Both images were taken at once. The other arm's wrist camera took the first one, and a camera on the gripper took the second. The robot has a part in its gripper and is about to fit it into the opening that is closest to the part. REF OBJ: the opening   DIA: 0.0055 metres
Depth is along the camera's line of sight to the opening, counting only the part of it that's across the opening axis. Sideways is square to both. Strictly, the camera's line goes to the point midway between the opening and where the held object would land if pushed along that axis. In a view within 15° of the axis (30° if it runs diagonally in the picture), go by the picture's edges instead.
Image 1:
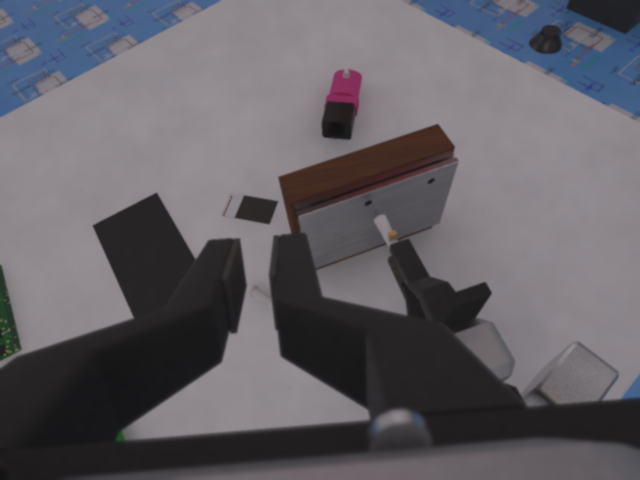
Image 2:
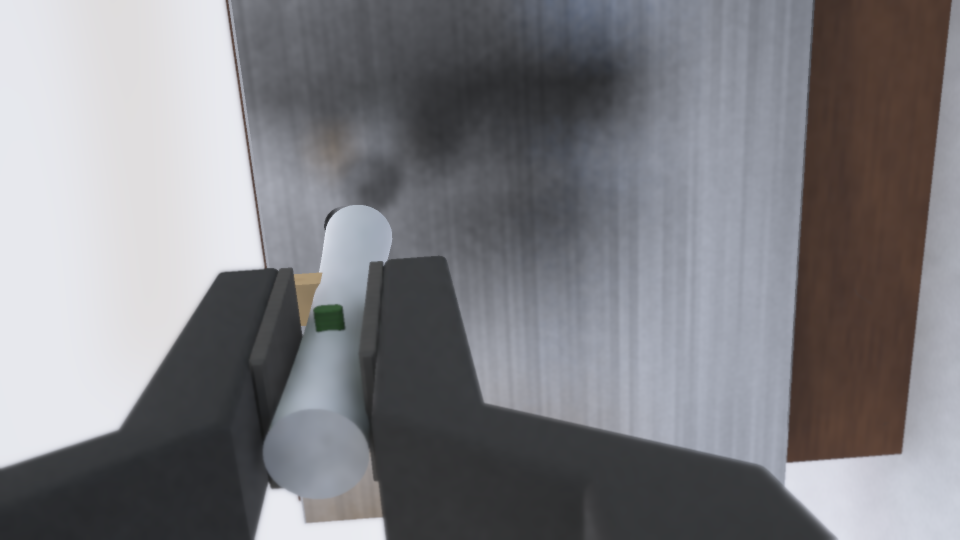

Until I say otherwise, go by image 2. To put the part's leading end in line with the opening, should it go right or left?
left
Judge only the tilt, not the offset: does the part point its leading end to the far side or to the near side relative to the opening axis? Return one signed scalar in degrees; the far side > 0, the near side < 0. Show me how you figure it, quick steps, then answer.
If it were straight, the part would be seen about 18° from end-on
It's seen about 20° from end-on
Its tail end leans 20 - 18 = 2° to the far side, so its leading end points to the near side
Answer: -2
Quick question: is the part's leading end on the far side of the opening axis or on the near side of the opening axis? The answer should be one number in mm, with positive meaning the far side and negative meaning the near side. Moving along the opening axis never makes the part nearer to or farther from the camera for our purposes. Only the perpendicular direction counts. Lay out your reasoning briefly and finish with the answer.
Image 2: leading end at [362, 219], opening at [345, 226]
Image 1: leading end at [376, 211], opening at [368, 203]
Let g be the gap along the axis, d the offset away from image 2's camera, and s the offset to the right in image 2
s ≈ 1.9 mm
In image 2 it looks -1.3 mm out along the axis: 0.33 g + 0.95 d - 0.02 s = -1.3
In image 1 it looks 6.8 mm out along the axis: 0.85 g - 0.3 d + 0.43 s = 6.8
Solving: g = 5.9 mm, d = -3.4 mm
Answer: -3.4
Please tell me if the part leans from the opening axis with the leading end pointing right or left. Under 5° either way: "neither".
neither
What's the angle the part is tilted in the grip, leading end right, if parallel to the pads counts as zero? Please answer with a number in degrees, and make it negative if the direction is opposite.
1
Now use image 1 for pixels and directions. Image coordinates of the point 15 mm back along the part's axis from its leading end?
[385, 230]
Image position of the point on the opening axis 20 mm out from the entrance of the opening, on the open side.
[381, 228]
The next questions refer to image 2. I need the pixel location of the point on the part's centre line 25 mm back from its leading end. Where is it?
[345, 302]
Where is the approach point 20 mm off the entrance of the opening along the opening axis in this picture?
[332, 284]
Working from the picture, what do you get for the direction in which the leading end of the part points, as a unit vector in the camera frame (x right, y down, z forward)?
[-0.04, -0.38, 0.92]
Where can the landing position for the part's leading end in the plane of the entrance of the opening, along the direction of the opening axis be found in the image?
[364, 205]
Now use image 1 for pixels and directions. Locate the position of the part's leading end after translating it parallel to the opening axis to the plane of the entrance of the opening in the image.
[372, 204]
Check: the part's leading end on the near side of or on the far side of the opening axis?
far side
